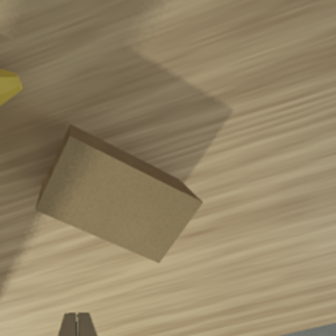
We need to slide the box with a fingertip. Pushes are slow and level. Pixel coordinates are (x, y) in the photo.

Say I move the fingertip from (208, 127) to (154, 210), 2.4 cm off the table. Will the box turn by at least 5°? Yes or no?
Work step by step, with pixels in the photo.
In the photo, it goes mostly down.
The center of mass is at (114, 192).
The push's line passes right of the center of mass.
Pushing down, right of the center of mass, turns it clockwise.
Answer: Yes
